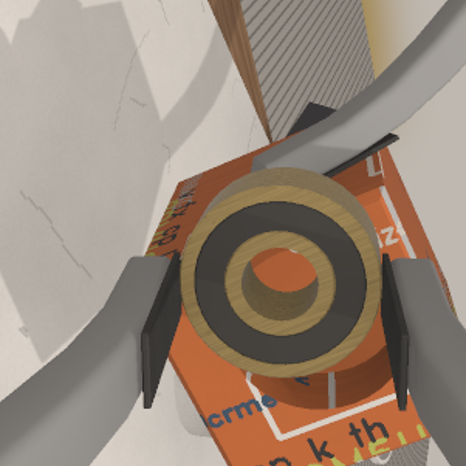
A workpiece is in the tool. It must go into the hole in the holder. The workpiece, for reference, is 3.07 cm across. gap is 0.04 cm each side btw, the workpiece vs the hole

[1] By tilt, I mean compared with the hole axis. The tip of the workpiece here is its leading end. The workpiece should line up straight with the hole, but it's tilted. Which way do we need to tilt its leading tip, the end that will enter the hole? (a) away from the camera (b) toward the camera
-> b
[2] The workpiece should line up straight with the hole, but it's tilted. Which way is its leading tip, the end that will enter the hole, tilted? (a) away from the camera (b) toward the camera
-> a
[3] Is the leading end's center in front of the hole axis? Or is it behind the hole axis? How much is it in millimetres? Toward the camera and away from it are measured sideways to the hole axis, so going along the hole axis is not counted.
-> 13.9 mm in front
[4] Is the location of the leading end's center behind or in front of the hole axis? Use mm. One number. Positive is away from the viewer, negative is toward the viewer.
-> -13.9
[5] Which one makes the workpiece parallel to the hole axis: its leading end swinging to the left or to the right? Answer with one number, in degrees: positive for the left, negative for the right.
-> 3
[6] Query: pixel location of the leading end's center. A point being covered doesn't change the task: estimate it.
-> (286, 258)
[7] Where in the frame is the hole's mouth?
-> (318, 330)
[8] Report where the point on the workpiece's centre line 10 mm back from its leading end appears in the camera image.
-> (280, 282)
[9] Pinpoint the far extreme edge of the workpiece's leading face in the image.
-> (281, 345)
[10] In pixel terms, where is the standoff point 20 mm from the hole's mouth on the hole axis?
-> (317, 402)
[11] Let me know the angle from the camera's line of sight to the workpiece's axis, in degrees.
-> 21
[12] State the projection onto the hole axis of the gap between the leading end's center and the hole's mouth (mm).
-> 1.7
